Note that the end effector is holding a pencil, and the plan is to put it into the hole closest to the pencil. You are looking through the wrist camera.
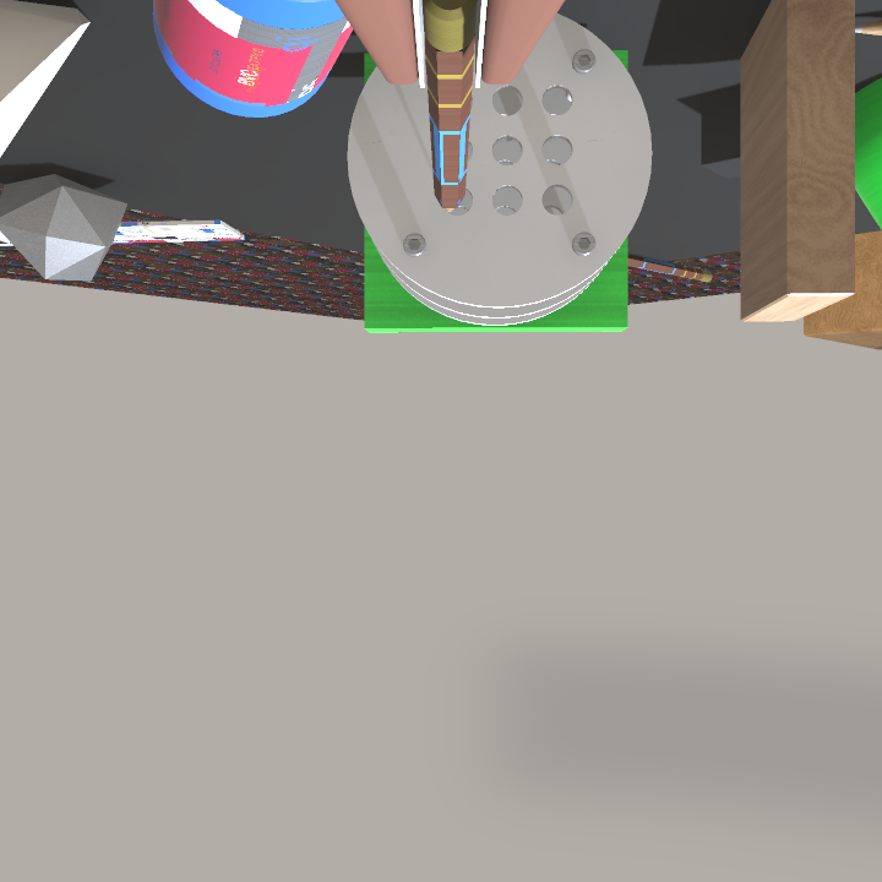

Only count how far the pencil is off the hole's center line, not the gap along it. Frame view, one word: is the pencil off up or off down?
down

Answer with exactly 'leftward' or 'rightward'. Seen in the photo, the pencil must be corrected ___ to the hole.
rightward

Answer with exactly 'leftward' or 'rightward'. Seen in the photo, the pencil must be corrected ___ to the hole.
rightward

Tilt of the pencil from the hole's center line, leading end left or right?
Left

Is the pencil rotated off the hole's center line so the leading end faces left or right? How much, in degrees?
2° left

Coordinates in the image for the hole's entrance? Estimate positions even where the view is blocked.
x=457, y=200

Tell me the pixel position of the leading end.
x=449, y=210

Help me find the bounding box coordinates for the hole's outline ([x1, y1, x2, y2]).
[442, 185, 472, 215]

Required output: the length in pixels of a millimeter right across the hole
3.7

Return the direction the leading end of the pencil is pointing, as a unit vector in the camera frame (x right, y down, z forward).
[0.00, 0.00, 1.00]

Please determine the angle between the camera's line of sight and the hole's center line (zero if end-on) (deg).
14

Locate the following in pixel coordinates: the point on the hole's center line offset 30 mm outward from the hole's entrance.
x=455, y=169

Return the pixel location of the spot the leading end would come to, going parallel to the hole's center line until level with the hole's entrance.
x=449, y=210
